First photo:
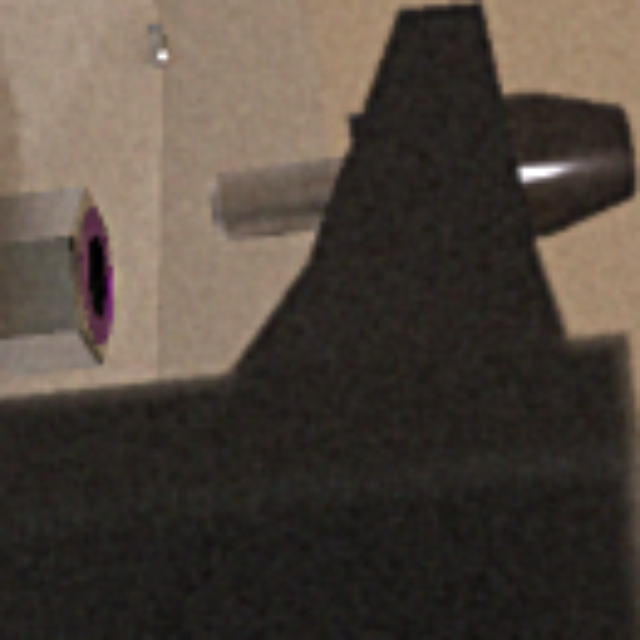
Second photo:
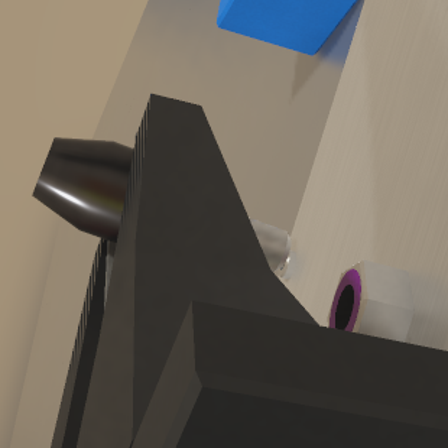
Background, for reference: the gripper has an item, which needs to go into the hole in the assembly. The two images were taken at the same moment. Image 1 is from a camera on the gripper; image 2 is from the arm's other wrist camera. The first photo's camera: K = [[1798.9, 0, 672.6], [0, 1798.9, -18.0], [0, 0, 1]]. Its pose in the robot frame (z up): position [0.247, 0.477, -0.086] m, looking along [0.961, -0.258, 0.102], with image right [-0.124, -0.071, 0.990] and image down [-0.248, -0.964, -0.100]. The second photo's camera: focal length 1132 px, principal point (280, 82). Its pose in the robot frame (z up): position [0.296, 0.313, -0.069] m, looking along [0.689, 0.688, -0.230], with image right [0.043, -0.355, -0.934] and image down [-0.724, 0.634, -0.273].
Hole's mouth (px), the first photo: (96, 276)
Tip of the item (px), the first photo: (212, 209)
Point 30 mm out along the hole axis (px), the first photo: (505, 229)
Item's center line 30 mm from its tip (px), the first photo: (592, 156)
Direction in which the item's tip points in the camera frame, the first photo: [-0.97, 0.12, -0.21]
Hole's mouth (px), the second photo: (344, 308)
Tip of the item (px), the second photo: (285, 253)
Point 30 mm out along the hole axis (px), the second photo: (113, 251)
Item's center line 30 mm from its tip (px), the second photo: (64, 174)
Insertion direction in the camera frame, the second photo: [0.93, 0.27, 0.23]
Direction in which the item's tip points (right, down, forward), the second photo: [0.92, 0.36, 0.16]
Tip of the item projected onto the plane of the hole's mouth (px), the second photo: (340, 267)
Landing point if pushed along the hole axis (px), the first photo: (110, 220)
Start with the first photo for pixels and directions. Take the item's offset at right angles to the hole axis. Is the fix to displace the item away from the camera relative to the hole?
No
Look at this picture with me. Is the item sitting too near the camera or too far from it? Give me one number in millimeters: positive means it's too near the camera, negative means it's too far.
-6.0 mm
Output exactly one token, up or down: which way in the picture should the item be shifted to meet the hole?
down
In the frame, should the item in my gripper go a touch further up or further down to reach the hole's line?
down
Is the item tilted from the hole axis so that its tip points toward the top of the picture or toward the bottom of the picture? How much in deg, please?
Down, 2°
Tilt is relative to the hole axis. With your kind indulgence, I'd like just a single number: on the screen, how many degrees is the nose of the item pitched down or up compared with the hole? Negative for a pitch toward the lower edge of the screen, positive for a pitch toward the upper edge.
-2°
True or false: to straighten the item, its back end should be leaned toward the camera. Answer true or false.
true
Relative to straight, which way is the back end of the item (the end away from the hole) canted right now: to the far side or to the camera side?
Far side
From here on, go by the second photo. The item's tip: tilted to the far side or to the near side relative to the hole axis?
Near side
